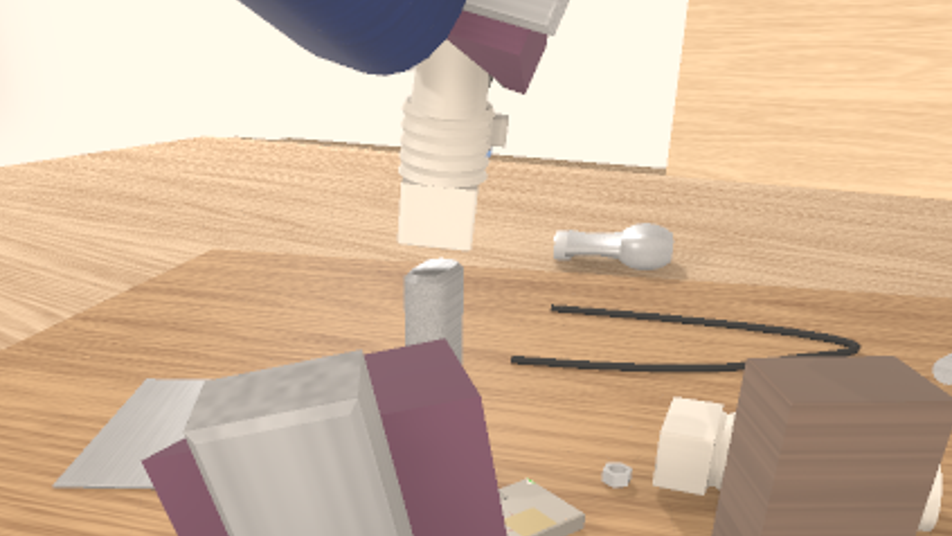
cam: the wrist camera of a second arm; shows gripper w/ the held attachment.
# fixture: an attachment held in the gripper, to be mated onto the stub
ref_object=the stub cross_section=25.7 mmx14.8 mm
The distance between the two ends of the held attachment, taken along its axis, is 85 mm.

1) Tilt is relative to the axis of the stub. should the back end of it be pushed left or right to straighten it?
left

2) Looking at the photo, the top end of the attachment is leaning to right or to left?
right

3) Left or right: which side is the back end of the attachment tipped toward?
Right

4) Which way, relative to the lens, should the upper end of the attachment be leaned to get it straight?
Away from the lens
